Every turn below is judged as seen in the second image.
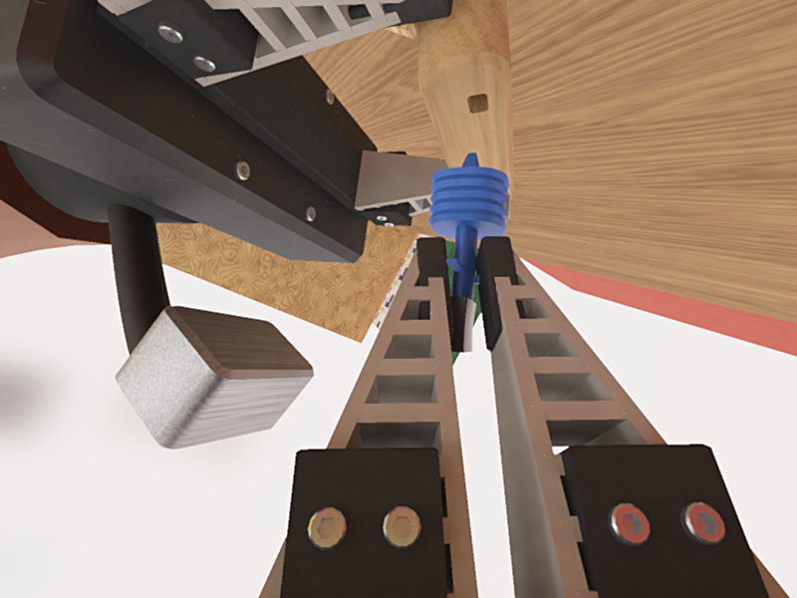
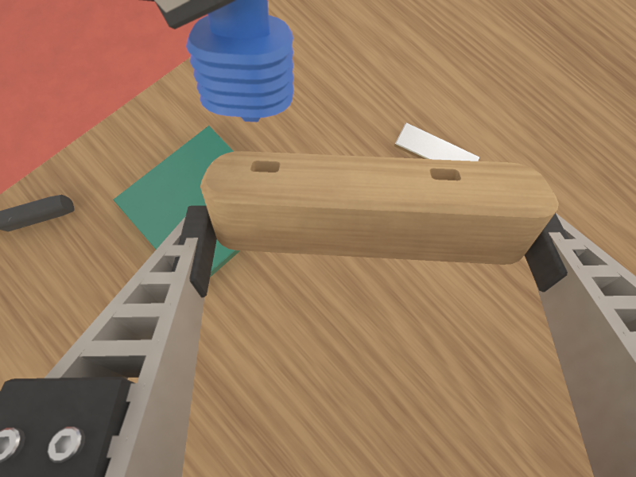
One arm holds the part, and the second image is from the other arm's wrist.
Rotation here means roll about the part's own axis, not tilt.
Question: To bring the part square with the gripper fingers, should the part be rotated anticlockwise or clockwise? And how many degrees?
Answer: clockwise, 18°
